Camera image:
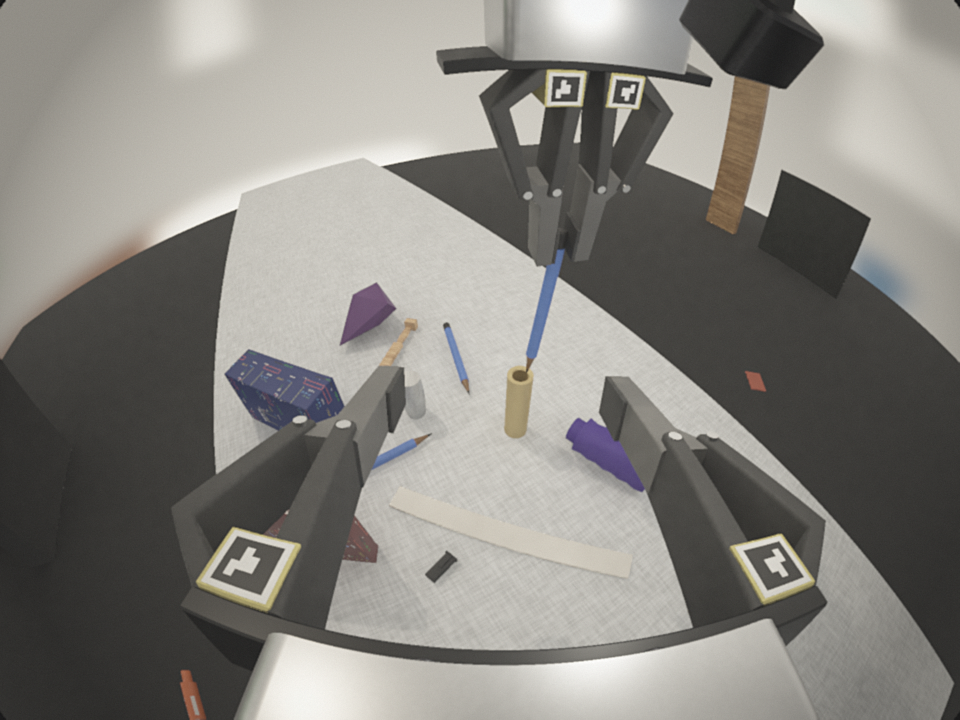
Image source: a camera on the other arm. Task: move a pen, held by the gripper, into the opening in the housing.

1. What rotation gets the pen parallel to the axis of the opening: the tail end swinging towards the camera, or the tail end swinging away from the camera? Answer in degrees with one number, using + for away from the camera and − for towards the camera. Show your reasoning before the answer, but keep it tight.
If it were straight, the pen would be seen about 45° from end-on
It's seen about 49° from end-on
Its tail end leans 49 - 45 = 4° away from the camera, so its bottom points towards the camera
=> -4
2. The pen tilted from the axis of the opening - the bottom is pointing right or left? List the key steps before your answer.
Bottom at (526, 372)
50 mm back along its center line: (540, 320)
If it were straight, that would be at (531, 321)
The difference has a component of 8.6 px right
At about 1.43 px/mm, that's 8.6 / 1.43 = 6.0 mm
Its tail end leans asin(6.0 / 50) = 7° that way, so its bottom points left
=> left
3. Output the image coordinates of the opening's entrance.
(520, 374)
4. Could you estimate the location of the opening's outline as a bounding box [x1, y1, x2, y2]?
[512, 369, 528, 380]
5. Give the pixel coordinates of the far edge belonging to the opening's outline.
(521, 369)
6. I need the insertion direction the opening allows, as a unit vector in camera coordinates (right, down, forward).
[0.02, 0.73, 0.69]
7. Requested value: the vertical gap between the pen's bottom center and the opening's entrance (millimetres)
3.1
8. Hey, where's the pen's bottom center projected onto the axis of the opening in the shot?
(520, 372)
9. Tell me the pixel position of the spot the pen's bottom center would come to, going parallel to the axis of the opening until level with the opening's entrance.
(526, 375)
